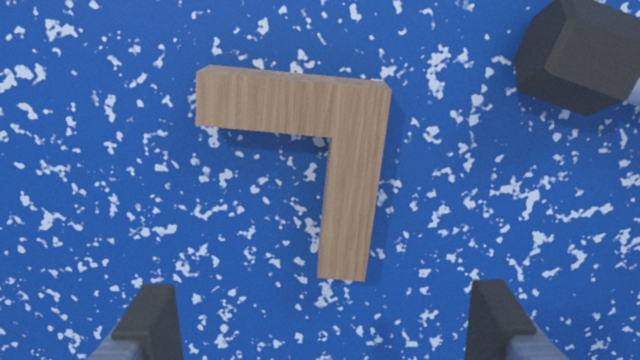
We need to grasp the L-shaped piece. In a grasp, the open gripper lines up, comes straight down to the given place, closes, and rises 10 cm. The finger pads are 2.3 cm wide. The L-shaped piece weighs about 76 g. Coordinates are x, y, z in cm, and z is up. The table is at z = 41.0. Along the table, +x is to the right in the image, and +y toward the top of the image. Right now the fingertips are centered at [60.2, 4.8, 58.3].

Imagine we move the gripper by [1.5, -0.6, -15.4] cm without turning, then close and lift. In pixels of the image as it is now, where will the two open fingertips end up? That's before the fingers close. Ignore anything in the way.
[289, 156] and [410, 154]

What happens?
It's held firmly, and lifts cleanly.
